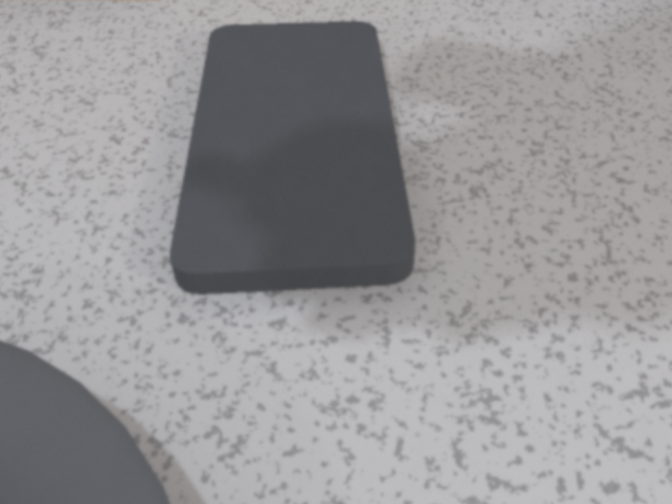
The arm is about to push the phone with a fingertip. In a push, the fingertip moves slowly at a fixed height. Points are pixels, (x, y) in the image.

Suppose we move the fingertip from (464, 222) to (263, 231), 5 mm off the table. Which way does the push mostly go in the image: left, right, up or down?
left

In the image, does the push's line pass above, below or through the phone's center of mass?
Below it

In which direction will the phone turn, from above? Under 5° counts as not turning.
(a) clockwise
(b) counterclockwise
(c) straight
a
